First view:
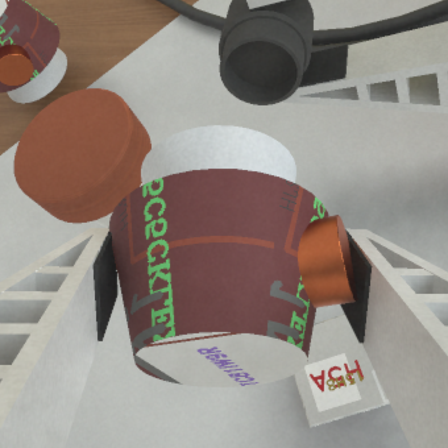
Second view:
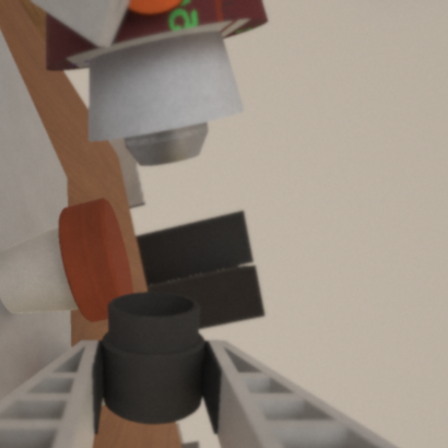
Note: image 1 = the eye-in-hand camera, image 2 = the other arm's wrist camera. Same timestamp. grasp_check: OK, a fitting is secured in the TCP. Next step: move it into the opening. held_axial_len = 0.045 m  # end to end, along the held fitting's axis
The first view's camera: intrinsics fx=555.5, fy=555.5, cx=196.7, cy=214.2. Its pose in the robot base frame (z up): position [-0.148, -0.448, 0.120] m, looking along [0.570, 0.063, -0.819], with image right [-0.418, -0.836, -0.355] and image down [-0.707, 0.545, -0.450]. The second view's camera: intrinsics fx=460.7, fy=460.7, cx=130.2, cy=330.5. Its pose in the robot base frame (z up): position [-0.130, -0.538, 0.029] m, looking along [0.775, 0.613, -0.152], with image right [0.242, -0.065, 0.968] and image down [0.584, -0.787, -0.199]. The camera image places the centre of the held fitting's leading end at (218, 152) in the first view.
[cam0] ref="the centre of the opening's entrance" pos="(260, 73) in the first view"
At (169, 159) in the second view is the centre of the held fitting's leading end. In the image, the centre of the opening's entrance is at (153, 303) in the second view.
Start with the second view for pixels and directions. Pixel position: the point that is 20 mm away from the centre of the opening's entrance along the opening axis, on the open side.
(155, 210)

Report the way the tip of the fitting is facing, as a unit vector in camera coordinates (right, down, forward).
[0.18, 0.88, 0.44]

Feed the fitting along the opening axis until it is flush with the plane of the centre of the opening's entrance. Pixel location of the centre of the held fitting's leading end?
(165, 297)

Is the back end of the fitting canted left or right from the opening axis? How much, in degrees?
10° left

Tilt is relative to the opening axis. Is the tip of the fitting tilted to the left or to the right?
The tip is tilted to the right.

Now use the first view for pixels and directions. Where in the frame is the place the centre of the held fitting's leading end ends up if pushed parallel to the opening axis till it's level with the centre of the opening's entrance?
(237, 67)

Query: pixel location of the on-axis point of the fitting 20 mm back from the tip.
(218, 234)

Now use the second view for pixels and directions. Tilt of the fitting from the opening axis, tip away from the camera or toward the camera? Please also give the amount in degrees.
7° away

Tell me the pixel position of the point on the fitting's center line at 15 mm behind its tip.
(158, 78)

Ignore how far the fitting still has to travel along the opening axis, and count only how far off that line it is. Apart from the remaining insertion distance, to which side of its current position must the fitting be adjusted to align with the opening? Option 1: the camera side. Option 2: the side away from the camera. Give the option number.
1

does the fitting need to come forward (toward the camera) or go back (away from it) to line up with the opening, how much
forward, 5.0 mm

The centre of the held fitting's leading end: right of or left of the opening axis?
right

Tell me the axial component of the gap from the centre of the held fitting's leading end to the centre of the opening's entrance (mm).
29.8

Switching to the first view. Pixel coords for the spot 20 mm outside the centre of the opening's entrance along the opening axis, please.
(250, 127)
